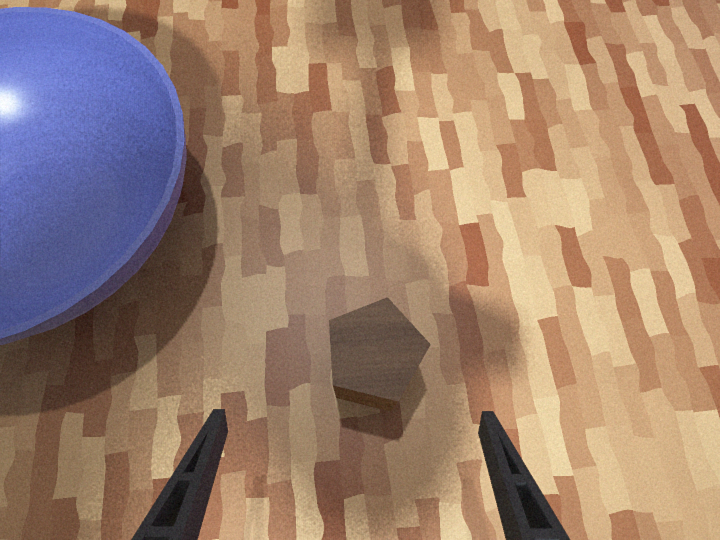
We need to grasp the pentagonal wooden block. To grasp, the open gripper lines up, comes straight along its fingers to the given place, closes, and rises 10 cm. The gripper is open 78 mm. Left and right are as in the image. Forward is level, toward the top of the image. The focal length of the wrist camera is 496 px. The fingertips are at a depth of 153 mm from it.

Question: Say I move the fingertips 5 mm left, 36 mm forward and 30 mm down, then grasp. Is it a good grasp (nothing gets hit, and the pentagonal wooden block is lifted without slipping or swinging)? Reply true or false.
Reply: true
